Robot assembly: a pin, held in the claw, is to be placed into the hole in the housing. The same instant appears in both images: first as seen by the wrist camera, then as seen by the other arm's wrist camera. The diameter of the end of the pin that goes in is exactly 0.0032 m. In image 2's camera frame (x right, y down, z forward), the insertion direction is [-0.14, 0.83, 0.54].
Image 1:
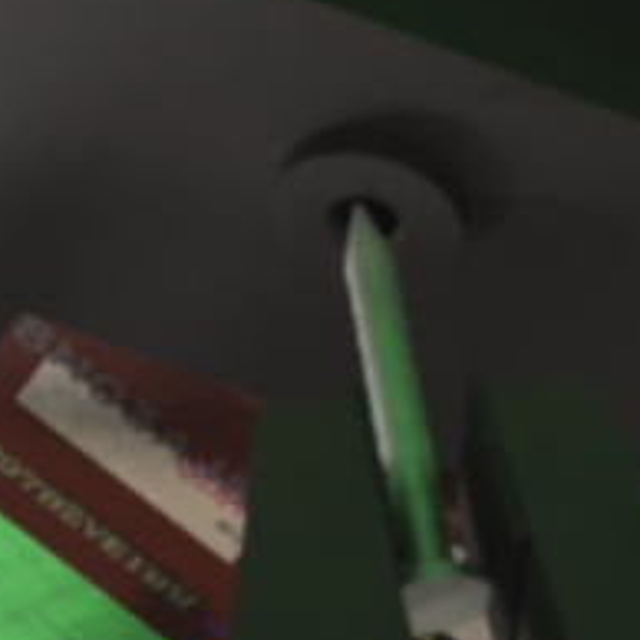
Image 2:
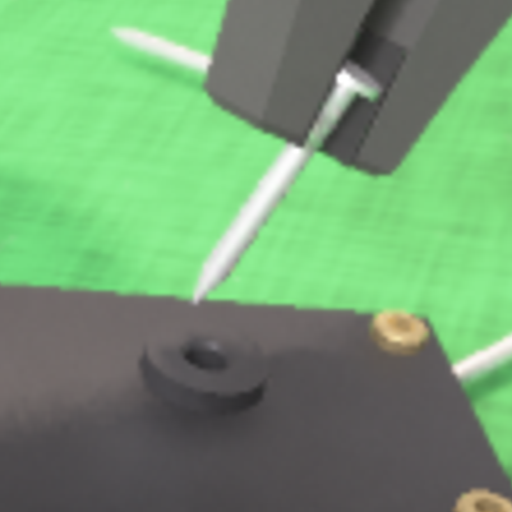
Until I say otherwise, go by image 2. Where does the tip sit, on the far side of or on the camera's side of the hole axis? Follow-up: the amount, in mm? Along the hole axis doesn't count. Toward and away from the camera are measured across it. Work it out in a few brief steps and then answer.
Image 2: tip at [193, 303], hole at [207, 355]
Image 1: tip at [358, 206], hole at [364, 224]
Let g be the gap along the axis, d the offset away from image 2's camera, and s the offset to the right in image 2
s ≈ -3.0 mm
In image 2 it looks 5.4 mm out along the axis: 0.84 g + 0.55 d = 5.4
In image 1 it looks -1.1 mm out along the axis: 0.76 g - 0.6 d + 0.27 s = -1.1
Solving: g = 3.3 mm, d = 4.7 mm
So: far side, 4.7 mm

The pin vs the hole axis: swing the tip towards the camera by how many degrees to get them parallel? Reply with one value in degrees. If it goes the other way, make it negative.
-11

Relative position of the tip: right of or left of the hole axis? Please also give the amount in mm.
left, 3.0 mm

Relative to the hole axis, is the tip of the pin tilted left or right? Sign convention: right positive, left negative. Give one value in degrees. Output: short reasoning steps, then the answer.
Tip at [193, 303]
30 mm back along its center line: [343, 87]
If it were straight, that would be at [253, 68]
The difference has a component of 92.7 px right
At about 9.5 px/mm, that's 92.7 / 9.5 = 9.8 mm
Its tail end leans asin(9.8 / 30) = 19° that way, so its tip points left
So: -19
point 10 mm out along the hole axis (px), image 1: [332, 329]
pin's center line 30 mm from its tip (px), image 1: [431, 577]
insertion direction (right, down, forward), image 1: [0.28, -0.80, 0.52]
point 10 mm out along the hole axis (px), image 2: [226, 281]
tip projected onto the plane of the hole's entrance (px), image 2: [187, 327]
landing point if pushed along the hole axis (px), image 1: [369, 171]
